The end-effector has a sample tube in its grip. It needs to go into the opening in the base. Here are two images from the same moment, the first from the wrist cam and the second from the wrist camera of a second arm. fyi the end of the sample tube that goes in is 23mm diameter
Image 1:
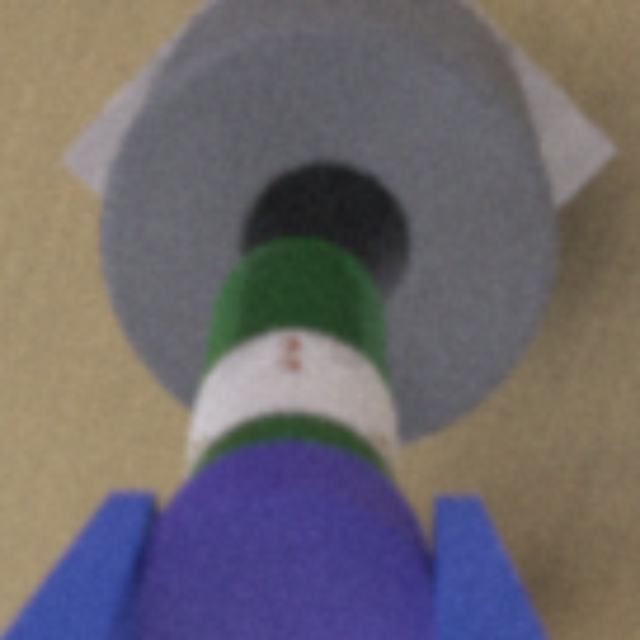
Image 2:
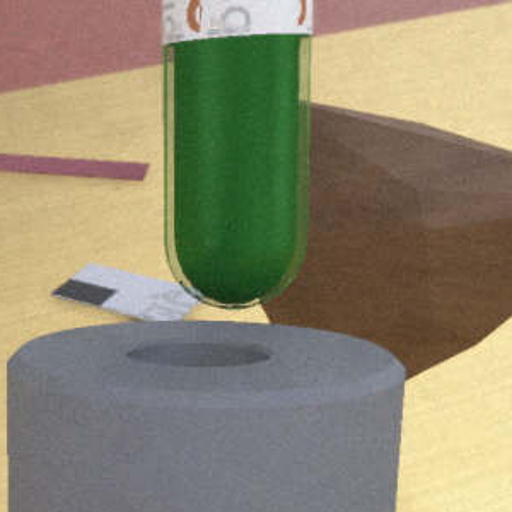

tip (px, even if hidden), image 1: (299, 296)
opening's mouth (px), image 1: (327, 245)
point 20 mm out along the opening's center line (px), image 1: (322, 294)
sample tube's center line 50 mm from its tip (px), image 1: (293, 450)
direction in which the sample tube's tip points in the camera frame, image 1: [-0.03, -0.31, 0.95]
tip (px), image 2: (234, 307)
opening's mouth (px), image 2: (197, 351)
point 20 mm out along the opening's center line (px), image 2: (200, 233)
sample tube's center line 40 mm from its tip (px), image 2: (236, 62)
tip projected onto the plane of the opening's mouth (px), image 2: (232, 350)
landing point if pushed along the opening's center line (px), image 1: (302, 279)
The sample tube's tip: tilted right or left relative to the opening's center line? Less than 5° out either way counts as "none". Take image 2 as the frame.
none
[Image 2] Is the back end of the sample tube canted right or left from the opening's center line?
left
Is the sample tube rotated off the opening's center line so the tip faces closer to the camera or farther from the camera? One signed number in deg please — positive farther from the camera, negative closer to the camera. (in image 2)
-1.4
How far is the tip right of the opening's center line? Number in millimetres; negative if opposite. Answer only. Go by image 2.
+6
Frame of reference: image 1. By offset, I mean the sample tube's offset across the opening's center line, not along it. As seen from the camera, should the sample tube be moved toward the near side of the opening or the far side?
near
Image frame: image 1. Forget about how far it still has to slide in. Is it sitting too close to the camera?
No
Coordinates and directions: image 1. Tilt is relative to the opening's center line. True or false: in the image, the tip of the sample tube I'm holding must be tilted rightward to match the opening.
True
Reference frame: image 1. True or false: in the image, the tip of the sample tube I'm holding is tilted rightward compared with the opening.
False
